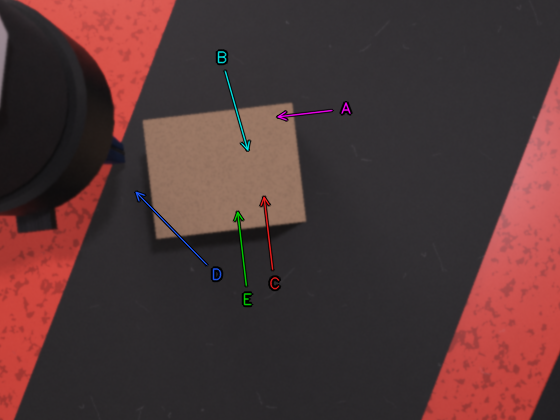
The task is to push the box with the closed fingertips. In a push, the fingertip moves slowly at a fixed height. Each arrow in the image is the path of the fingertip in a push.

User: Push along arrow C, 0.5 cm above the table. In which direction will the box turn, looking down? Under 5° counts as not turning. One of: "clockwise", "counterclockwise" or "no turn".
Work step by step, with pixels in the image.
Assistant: The push goes from (272, 269) to (264, 197).
In the image, it goes mostly up.
The center of mass is at (233, 176). Projected to the push's height, it's at (239, 180).
The push's line passes right of the center of mass.
Pushing up, right of the center of mass, turns it counterclockwise.
Answer: counterclockwise
